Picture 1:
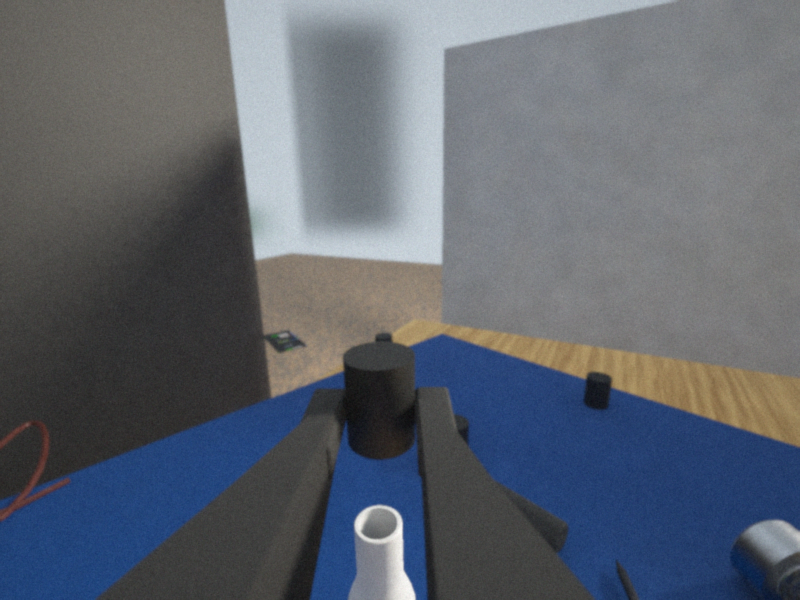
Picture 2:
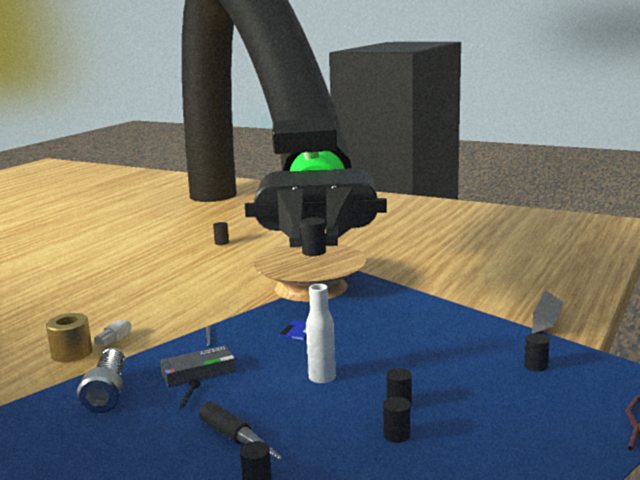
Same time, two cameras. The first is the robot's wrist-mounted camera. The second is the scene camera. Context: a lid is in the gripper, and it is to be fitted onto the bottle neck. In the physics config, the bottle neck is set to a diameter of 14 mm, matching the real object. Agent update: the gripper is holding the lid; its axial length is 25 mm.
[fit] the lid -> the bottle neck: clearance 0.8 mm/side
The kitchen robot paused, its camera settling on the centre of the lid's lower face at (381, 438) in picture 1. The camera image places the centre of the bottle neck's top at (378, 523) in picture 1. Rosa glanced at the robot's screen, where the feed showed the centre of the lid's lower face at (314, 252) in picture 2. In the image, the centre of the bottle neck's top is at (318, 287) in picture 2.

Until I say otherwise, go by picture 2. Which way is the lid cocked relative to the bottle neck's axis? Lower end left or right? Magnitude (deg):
0.0°

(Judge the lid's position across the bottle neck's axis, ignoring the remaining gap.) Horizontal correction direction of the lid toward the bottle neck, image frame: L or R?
R

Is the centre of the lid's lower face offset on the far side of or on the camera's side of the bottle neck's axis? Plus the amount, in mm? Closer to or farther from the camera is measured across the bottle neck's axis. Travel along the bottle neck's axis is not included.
0.1 mm to the far side

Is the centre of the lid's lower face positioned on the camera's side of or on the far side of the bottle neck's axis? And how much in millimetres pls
0.1 mm to the far side

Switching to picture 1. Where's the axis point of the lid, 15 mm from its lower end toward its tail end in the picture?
(380, 388)

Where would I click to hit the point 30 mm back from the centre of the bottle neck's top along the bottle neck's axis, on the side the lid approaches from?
(374, 433)

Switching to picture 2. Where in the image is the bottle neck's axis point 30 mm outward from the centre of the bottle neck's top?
(316, 250)

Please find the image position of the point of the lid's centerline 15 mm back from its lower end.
(313, 233)

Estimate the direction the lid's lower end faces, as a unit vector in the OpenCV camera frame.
[0.04, 0.95, 0.32]

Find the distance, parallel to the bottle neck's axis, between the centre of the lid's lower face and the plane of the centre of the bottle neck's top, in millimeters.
28.5 mm

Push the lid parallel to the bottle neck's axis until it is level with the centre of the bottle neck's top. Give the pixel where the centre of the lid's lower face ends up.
(315, 287)

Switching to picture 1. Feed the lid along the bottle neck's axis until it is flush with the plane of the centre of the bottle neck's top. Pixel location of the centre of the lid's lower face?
(385, 523)
